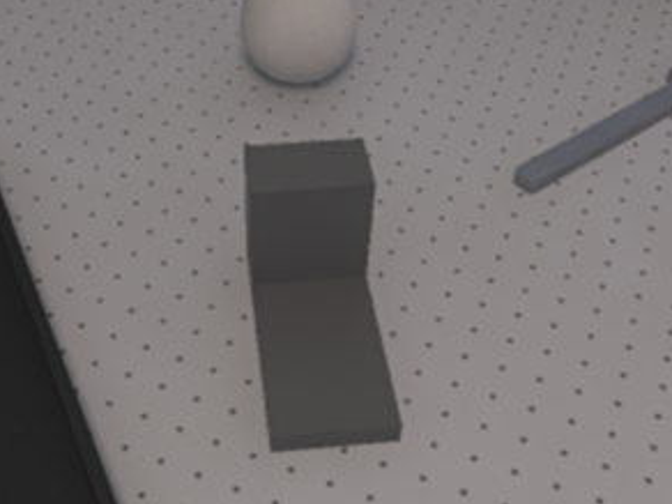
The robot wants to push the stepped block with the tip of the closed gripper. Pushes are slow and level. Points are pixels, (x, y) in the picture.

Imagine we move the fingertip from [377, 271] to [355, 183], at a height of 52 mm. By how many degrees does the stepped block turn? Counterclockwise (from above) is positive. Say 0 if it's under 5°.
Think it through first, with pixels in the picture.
In the picture, it goes mostly up.
The center of mass is at [310, 262]. Projected to the push's height, it's at [312, 224].
The push's line passes right of the center of mass.
Pushing up, right of the center of mass, turns it counterclockwise.
Answer: 40
